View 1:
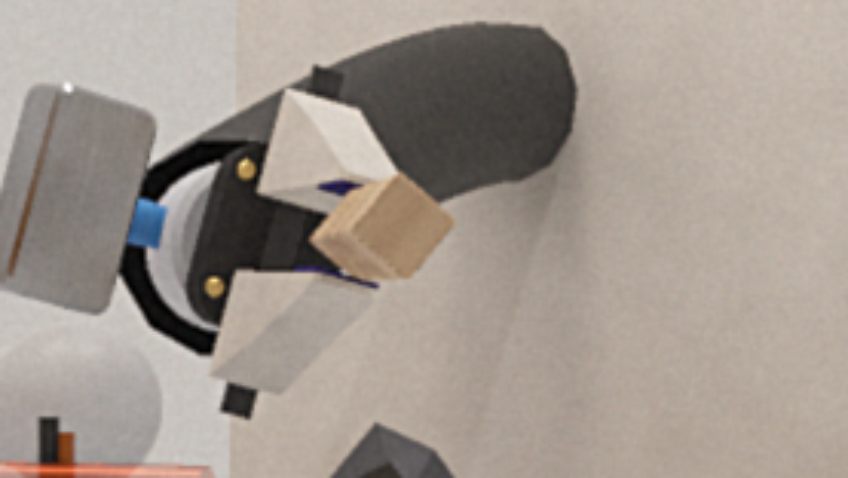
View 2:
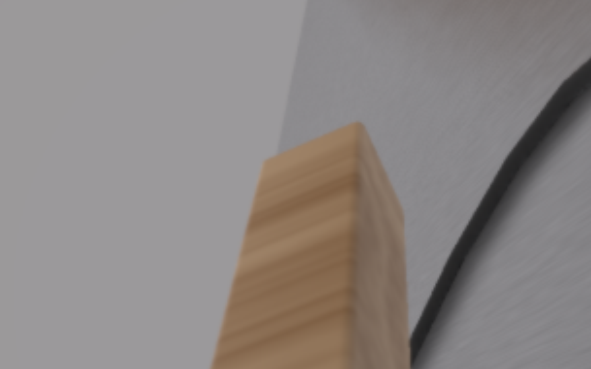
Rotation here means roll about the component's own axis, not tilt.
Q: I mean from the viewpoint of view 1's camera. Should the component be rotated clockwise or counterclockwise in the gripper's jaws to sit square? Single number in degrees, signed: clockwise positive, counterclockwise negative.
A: -24
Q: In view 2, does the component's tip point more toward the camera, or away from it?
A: away
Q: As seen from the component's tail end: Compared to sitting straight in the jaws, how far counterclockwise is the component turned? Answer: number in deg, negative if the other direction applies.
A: 24
